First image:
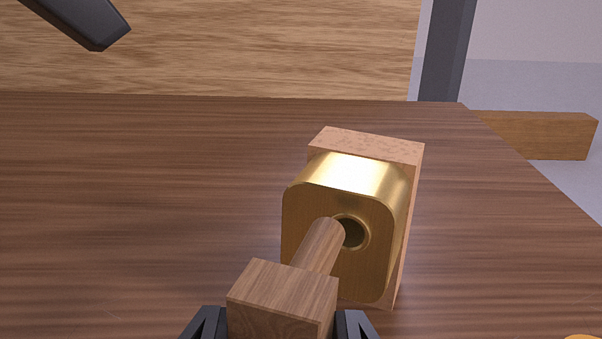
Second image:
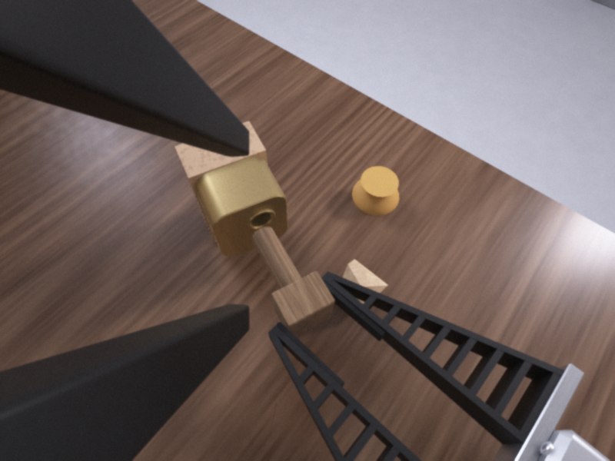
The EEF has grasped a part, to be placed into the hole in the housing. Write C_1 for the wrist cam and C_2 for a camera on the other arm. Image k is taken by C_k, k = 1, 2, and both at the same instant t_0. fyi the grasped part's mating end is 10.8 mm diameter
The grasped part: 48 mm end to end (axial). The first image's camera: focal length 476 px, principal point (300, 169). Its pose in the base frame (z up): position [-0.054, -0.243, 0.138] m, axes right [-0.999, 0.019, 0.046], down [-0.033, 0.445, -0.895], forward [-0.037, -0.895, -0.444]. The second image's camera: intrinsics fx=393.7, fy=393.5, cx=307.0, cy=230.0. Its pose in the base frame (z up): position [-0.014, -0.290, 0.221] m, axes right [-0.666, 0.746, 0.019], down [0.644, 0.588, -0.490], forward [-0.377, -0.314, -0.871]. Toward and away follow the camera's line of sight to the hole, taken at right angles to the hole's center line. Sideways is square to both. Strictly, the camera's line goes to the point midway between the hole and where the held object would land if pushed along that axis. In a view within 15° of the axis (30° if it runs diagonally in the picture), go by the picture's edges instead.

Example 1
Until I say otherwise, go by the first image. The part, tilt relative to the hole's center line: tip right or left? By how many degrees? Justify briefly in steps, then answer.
Tip at (328, 231)
30 mm back along its center line: (297, 294)
If it were straight, that would be at (292, 292)
The difference has a component of 5.2 px right
At about 4.03 px/mm, that's 5.2 / 4.03 = 1.3 mm
Its tail end leans asin(1.3 / 30) = 2° that way, so its tip points left
So: left, 2°
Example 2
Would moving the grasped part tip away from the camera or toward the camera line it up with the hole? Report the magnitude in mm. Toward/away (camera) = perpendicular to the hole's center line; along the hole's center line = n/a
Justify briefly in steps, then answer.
The first image: tip at (328, 231), hole at (347, 234)
The second image: tip at (261, 233), hole at (261, 220)
Let g be the gap along the axis, d the offset away from the first image's camera, and s the offset to the right in the first image
s ≈ -5.6 mm
In the first image it looks 2.0 mm out along the axis: 0.58 g + 0.81 d + 0.03 s = 2.0
In the second image it looks 5.3 mm out along the axis: 0.87 g + 0.44 d + 0.24 s = 5.3
Solving: g = 9.9 mm, d = -4.4 mm
So: away, 4.4 mm
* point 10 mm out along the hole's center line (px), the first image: (338, 251)
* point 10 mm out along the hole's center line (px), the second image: (270, 236)
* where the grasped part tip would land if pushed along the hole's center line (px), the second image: (253, 217)
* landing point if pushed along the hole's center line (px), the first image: (337, 215)
